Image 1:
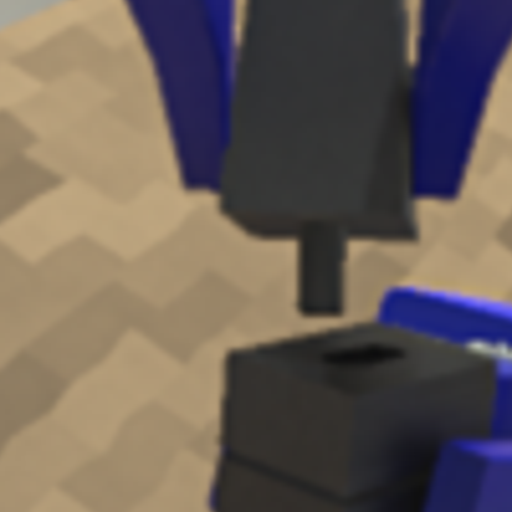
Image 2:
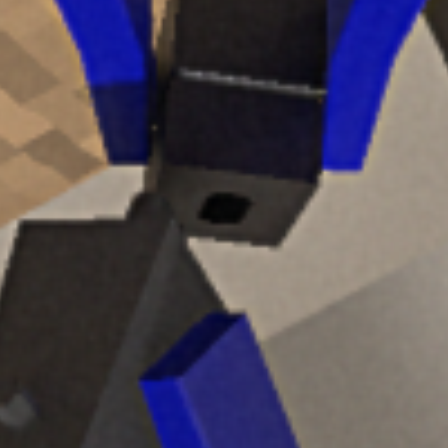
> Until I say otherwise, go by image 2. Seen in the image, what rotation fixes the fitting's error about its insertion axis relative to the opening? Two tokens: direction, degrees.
clockwise 34
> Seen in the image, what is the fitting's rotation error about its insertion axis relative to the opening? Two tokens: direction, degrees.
anticlockwise 34
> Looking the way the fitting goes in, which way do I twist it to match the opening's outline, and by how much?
Clockwise, 34°
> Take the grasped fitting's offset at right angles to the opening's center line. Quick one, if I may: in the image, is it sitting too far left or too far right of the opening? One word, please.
left
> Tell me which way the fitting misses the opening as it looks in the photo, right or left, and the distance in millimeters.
Left, 7.9 millimeters
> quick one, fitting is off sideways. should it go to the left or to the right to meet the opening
to the right
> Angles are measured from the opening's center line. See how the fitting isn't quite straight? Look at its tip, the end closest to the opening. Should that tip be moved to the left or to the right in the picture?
Left
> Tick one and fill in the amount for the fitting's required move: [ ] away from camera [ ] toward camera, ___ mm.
Away from camera, 2.3 mm
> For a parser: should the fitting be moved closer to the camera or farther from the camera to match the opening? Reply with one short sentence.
It should be moved farther from the camera.
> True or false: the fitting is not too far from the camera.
True
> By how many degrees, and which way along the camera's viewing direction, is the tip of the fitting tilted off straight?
15° away from the camera
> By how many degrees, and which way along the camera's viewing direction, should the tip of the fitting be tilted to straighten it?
15° toward the camera
